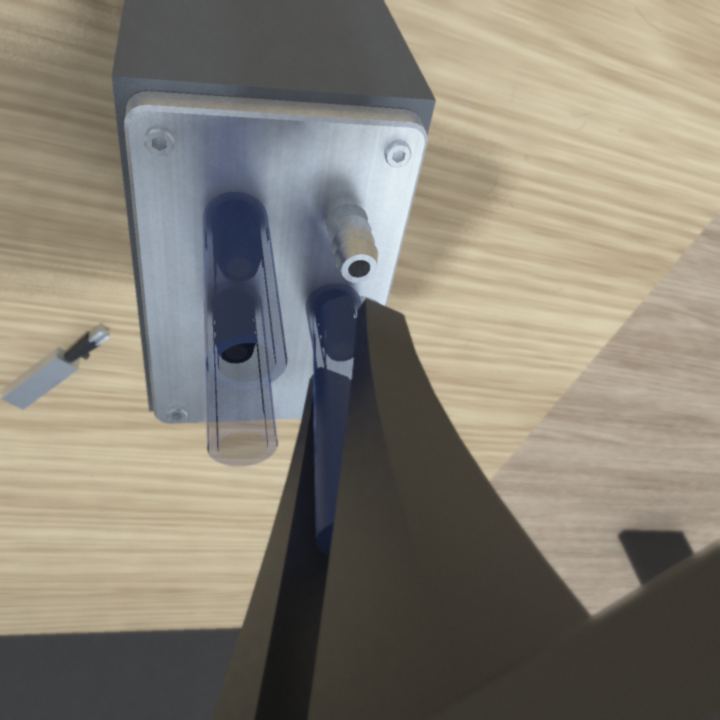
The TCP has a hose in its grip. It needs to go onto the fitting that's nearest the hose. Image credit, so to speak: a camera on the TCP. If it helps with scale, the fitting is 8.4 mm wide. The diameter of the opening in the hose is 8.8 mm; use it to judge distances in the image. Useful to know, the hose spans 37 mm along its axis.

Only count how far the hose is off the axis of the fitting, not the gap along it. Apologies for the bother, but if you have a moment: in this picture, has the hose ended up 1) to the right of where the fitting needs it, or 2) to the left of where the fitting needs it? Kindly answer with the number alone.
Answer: 2

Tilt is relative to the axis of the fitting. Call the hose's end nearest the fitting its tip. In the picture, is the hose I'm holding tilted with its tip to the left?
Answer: No

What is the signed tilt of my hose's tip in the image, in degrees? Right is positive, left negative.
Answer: 6.5°

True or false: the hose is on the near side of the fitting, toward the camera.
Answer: True

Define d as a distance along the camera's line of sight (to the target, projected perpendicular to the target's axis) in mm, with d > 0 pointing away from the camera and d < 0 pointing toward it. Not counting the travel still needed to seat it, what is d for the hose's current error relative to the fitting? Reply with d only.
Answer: -5.4
